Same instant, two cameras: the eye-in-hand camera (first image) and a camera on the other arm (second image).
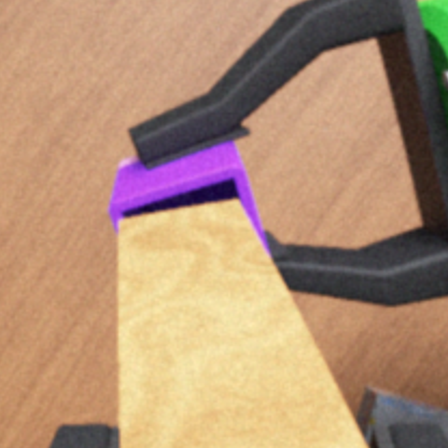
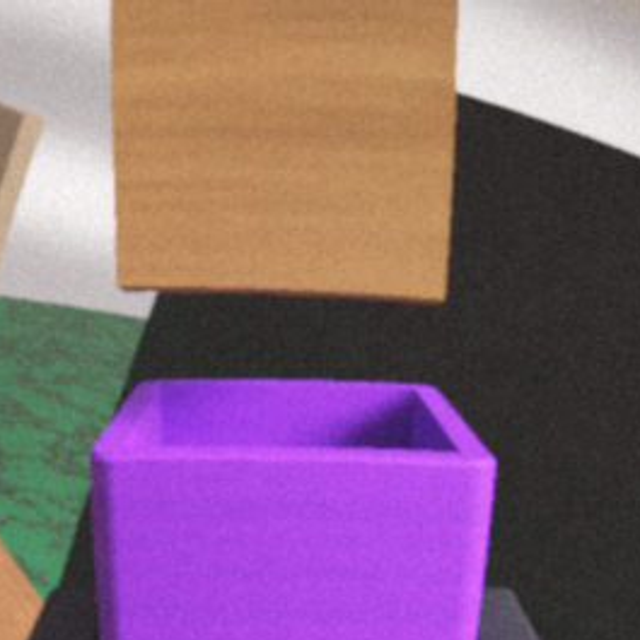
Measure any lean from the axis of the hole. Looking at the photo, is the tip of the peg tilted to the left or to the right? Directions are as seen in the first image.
To the left.
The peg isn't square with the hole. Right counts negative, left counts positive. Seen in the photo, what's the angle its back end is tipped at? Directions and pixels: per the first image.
-3°
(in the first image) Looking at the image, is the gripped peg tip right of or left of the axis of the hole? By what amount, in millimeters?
left, 2.0 mm
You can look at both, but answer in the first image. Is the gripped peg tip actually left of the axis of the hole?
yes
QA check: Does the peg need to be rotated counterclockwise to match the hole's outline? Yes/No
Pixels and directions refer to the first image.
Yes
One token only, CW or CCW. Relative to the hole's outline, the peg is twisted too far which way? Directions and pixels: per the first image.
CW
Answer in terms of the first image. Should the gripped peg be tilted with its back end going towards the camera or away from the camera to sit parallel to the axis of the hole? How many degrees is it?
away, 1 degree
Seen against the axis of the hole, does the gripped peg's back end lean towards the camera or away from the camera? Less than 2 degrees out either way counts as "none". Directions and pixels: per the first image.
none
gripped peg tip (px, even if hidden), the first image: (187, 264)
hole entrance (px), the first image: (194, 246)
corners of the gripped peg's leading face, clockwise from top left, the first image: (120, 221), (235, 201), (250, 306), (141, 325)
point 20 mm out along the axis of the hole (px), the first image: (197, 275)
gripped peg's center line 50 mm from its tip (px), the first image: (210, 359)
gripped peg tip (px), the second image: (297, 275)
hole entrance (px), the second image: (290, 411)
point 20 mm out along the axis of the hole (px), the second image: (293, 195)
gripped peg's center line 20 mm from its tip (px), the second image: (301, 61)
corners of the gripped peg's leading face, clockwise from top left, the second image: (124, 291), (194, 258), (434, 269), (437, 304)
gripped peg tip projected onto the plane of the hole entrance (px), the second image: (295, 407)
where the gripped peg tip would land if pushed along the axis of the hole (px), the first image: (186, 246)
